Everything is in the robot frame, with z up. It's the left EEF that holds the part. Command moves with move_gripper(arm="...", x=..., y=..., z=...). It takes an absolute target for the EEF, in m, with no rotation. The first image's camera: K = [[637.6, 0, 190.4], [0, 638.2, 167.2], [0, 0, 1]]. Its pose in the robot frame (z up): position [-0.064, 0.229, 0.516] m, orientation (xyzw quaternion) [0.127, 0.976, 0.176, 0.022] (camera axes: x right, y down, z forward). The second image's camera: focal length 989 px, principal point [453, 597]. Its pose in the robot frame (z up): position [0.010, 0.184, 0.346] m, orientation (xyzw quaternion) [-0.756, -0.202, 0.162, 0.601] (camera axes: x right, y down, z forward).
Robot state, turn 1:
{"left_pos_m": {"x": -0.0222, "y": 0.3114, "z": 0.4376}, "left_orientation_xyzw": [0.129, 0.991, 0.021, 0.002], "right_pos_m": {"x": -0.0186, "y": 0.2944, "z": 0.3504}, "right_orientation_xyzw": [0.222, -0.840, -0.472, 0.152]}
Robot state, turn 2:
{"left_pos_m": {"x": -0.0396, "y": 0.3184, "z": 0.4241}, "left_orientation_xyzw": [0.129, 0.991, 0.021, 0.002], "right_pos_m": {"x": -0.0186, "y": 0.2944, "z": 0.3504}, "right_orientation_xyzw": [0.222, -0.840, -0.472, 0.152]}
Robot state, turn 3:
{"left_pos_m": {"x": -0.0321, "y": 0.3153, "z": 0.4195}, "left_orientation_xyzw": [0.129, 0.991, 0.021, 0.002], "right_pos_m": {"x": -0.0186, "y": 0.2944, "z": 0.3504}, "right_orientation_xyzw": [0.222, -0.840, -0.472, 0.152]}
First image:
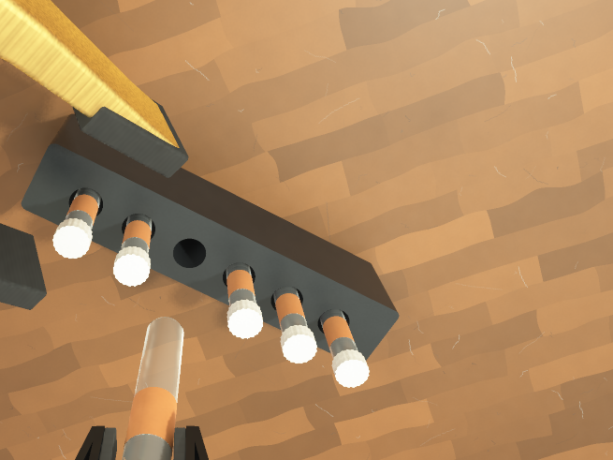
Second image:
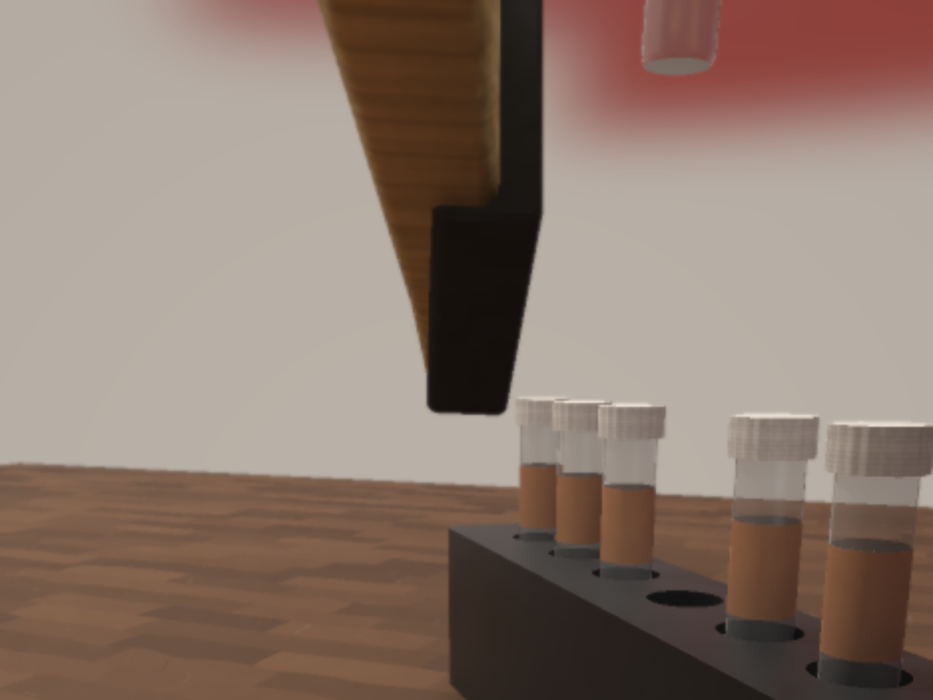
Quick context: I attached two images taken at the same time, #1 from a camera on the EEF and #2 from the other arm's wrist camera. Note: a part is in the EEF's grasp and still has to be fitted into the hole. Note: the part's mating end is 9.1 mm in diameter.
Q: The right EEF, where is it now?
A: {"x": -0.0186, "y": 0.2944, "z": 0.3504}

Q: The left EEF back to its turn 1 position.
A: move_gripper(arm="left", x=-0.0222, y=0.3114, z=0.4376)

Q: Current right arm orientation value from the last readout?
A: [0.222, -0.840, -0.472, 0.152]
